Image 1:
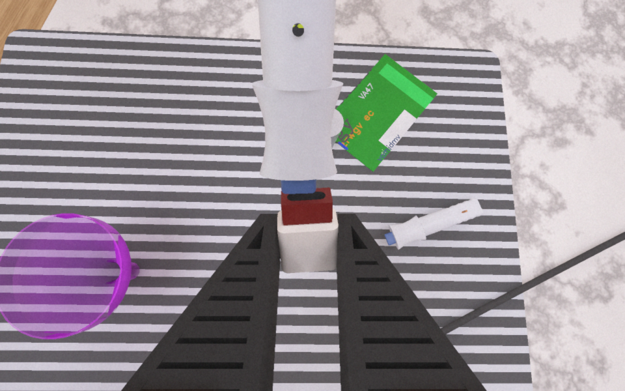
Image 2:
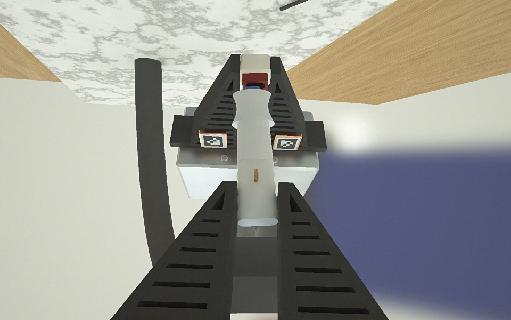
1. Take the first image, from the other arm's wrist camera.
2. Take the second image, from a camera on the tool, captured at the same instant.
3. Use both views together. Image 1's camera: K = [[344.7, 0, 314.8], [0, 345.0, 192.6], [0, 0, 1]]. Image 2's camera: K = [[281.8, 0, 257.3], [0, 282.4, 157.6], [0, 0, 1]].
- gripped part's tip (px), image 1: x=298, y=191
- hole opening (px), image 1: x=306, y=196
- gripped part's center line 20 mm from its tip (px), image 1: x=298, y=114
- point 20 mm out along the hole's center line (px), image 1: x=303, y=121
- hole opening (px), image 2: x=255, y=86
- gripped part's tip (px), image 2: x=251, y=88
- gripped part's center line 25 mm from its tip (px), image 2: x=253, y=122
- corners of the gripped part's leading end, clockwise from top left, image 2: x=243, y=86, x=259, y=86, x=259, y=89, x=243, y=90
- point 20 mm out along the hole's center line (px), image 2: x=255, y=112
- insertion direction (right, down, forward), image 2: [0.00, -0.74, 0.67]
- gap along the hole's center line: 1.7 mm
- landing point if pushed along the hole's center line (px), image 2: x=251, y=86
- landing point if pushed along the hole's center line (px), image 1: x=299, y=196
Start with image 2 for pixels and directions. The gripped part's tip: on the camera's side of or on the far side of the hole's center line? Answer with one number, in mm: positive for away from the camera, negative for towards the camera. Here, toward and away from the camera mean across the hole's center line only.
0.1
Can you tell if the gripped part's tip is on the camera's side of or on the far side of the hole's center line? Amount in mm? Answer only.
0.1 mm to the far side
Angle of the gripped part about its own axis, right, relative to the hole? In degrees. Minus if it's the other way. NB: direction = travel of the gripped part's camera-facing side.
0
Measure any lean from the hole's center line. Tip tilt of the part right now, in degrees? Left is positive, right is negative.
+2°
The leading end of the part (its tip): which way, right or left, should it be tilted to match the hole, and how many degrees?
Right, 2°
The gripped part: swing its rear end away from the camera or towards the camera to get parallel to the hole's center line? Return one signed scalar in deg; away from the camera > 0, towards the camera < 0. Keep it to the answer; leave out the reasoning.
0
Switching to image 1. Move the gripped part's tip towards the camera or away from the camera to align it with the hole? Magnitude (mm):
0.1 mm away
